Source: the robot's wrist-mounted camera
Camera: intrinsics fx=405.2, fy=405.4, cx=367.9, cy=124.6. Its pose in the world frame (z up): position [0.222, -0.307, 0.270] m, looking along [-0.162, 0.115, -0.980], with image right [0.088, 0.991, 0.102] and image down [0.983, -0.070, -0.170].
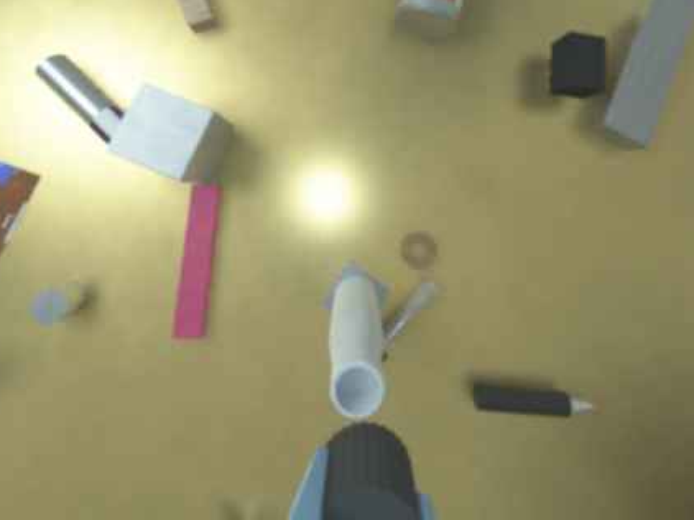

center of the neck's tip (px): (357, 390)
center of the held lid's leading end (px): (364, 471)
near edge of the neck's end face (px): (356, 363)
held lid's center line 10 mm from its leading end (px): (365, 503)
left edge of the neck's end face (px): (331, 391)
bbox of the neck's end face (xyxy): [331, 363, 383, 418]
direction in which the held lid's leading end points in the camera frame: [-0.03, 0.07, 1.00]
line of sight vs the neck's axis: 28.4°
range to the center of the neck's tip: 18.2 cm
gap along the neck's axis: 45 mm
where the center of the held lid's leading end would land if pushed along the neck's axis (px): (361, 380)
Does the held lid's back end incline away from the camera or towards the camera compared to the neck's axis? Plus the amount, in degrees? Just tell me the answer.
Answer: away, 0.7°
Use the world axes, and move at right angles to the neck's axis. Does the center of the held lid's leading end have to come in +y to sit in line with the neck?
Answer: no
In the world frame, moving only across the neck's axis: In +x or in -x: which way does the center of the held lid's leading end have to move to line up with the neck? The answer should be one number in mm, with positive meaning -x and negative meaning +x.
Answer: -4
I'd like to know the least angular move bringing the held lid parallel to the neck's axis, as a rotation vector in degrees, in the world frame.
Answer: [-1, -1, 0]
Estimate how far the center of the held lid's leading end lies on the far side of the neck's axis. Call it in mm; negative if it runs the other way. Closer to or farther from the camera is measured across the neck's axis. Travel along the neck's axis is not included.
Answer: -4
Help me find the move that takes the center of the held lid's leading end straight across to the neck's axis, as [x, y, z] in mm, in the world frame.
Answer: [3.5, -1.6, -0.4]
